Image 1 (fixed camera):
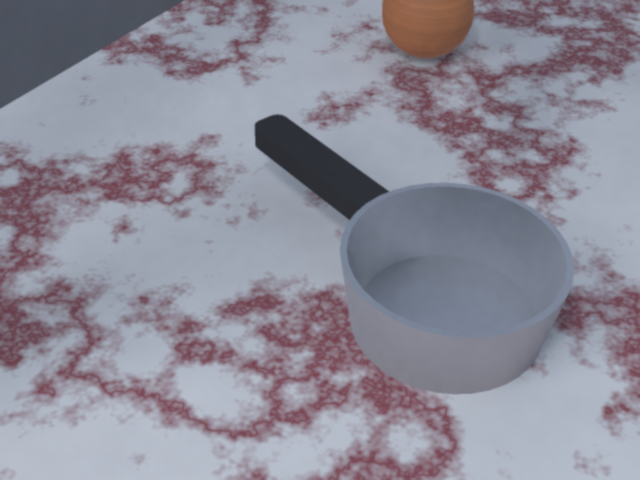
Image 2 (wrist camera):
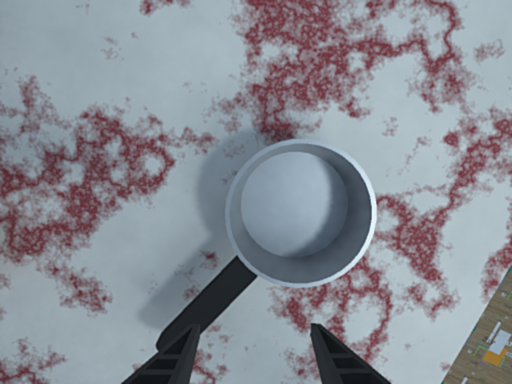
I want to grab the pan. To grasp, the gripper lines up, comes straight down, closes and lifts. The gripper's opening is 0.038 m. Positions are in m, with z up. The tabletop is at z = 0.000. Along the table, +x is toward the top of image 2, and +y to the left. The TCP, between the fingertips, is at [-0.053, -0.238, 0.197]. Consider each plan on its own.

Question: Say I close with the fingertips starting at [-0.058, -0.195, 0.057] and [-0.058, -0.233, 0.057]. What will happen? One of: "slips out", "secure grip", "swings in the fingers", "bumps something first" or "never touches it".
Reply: never touches it

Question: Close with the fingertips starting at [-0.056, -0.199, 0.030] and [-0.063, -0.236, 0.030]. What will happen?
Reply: It swings in the fingers, since they grip too far from its center of mass.
